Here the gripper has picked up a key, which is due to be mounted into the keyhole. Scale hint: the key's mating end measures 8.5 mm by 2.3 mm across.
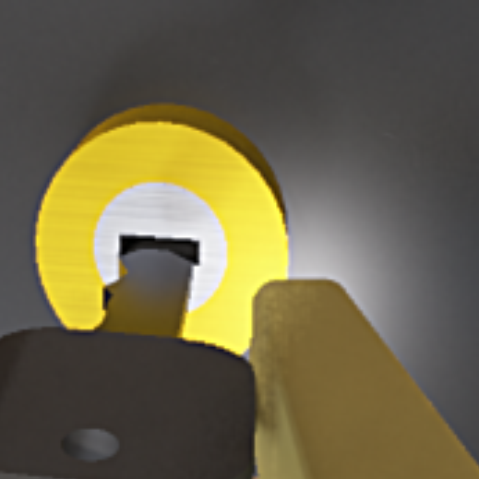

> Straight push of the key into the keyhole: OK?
Yes. It's lined up and straight, so push it straight in.

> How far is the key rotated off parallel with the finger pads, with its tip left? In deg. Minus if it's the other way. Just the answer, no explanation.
-9

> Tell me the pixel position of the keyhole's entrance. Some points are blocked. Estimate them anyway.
(159, 249)

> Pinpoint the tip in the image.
(155, 260)

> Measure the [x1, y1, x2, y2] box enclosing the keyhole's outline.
[118, 233, 201, 265]

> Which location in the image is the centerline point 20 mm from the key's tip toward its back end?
(129, 343)

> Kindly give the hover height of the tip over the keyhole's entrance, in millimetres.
3

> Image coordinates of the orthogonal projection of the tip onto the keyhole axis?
(156, 260)

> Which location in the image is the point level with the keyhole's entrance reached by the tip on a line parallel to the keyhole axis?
(158, 249)
